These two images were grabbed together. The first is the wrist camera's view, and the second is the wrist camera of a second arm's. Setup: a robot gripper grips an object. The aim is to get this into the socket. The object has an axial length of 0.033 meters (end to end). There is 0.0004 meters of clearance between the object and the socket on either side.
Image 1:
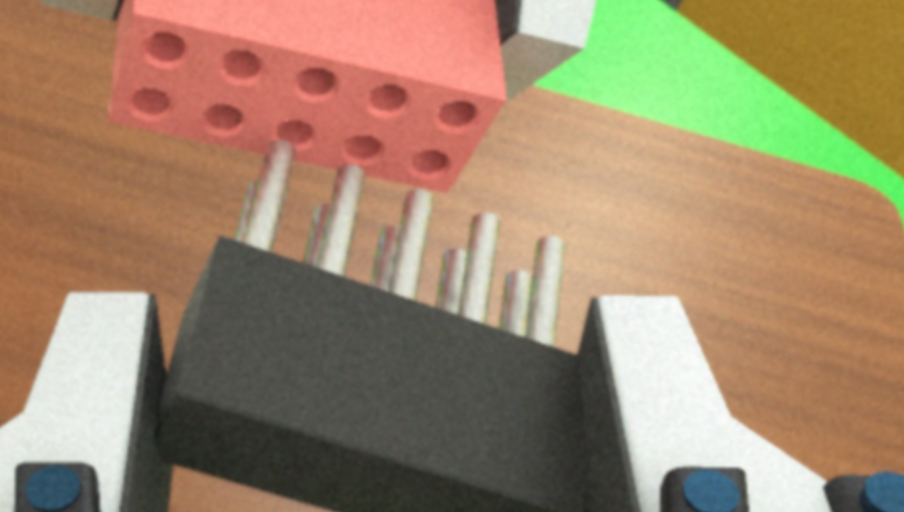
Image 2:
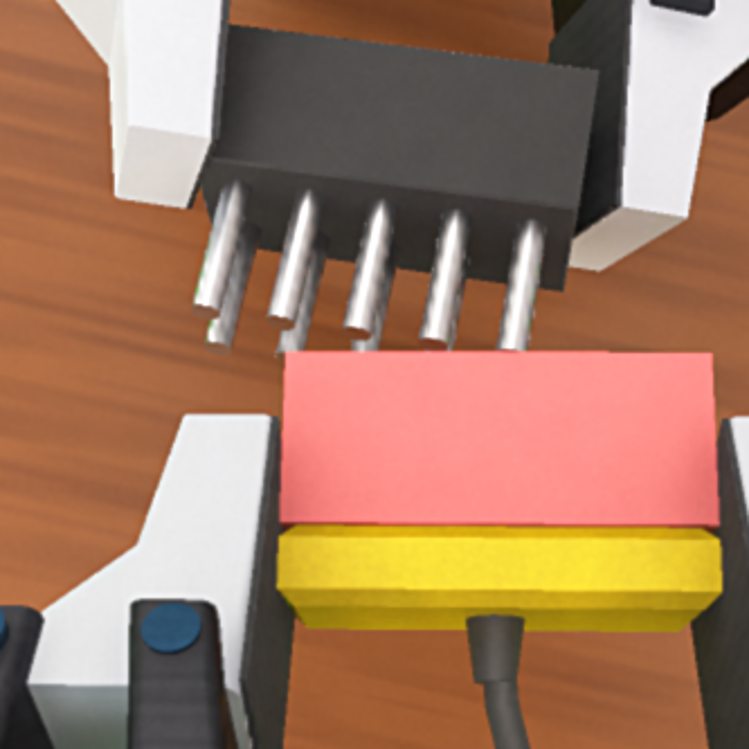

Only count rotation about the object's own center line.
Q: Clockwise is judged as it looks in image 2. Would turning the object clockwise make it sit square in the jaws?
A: yes

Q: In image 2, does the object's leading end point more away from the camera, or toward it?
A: toward

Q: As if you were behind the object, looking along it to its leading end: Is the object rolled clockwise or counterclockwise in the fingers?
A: clockwise

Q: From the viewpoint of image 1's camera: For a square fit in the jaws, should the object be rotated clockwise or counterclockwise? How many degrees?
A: counterclockwise, 17.8°

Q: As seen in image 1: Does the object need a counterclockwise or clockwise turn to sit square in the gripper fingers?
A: counterclockwise
